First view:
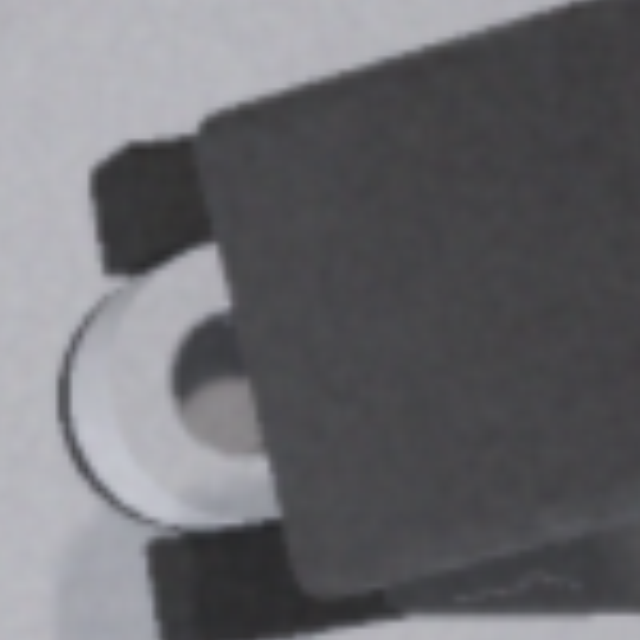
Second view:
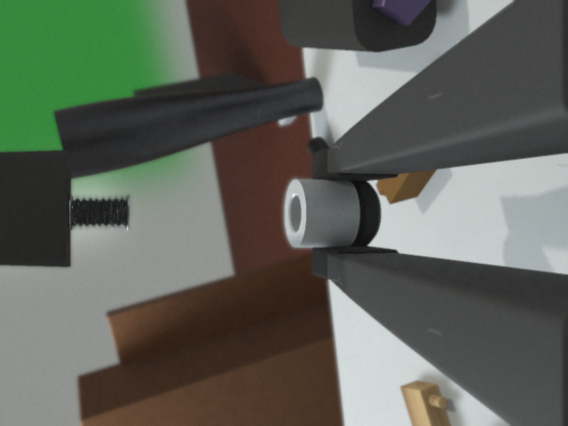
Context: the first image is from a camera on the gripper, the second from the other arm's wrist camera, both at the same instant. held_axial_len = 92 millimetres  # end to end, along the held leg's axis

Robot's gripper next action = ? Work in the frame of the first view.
It's lined up and straight, so slide it straight in.

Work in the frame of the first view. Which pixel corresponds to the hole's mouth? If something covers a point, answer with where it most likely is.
(247, 380)

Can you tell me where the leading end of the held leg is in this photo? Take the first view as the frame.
(411, 325)

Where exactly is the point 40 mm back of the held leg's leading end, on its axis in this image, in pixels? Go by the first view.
(607, 266)

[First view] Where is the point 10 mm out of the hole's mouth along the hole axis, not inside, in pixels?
(278, 370)

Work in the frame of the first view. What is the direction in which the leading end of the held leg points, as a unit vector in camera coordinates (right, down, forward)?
[-0.27, 0.12, 0.95]

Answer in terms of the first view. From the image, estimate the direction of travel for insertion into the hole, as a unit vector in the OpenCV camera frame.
[-0.27, 0.12, 0.95]

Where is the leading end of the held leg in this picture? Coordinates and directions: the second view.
(129, 212)

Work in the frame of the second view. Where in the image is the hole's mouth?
(294, 213)

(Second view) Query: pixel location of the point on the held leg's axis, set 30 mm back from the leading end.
(6, 212)

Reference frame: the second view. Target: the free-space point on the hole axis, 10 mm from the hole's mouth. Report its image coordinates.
(261, 213)

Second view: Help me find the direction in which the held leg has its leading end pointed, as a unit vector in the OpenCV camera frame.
[0.95, 0.00, 0.31]

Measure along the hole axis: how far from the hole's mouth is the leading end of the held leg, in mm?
46.8 mm

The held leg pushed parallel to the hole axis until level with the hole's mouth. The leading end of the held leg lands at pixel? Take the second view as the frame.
(294, 212)

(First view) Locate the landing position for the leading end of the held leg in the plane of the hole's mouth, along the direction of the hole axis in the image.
(249, 377)
